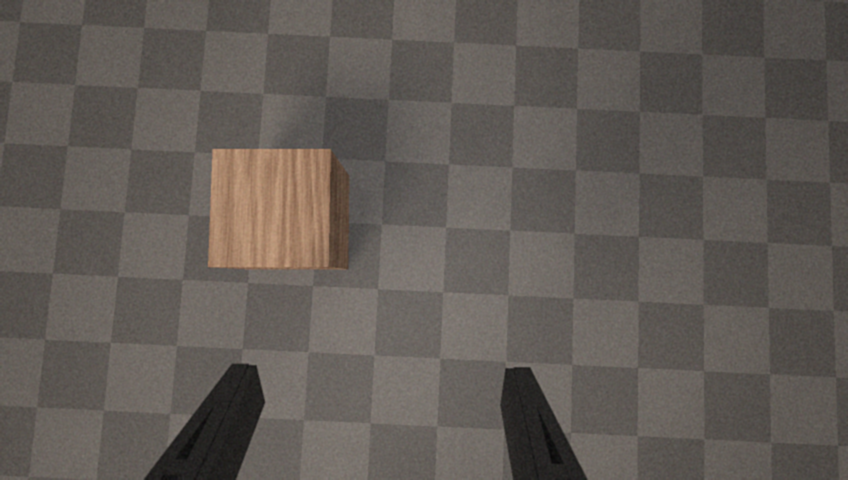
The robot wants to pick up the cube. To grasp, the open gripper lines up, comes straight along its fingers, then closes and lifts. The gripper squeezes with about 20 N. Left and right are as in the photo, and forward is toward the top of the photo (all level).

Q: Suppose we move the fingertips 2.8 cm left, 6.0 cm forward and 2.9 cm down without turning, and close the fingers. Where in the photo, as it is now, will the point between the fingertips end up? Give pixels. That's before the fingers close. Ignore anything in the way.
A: (305, 178)

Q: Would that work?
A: Yes

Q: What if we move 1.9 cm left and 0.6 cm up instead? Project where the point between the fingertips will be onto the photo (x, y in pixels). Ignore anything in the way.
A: (303, 390)

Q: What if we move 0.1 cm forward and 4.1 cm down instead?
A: (393, 355)

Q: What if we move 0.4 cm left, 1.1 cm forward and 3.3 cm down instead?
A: (377, 327)
